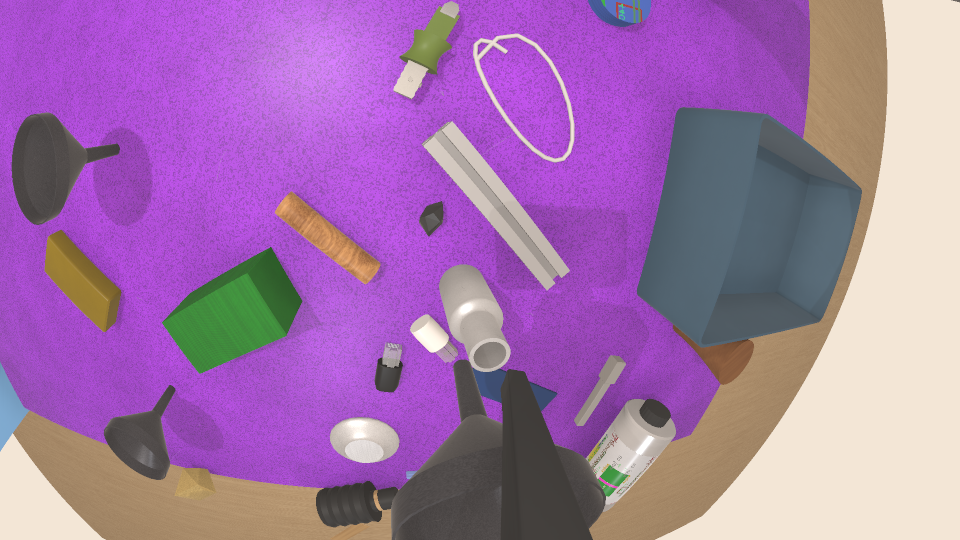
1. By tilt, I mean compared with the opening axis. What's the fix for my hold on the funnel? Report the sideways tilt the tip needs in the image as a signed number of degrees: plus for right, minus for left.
-2°

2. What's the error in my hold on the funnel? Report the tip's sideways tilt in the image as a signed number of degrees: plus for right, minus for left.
2°

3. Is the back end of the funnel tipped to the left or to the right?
left

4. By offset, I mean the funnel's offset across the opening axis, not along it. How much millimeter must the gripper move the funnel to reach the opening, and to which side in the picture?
13.7 mm to the right

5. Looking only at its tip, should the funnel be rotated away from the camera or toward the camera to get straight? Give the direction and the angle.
Toward the camera, 2°

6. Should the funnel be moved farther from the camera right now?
Yes
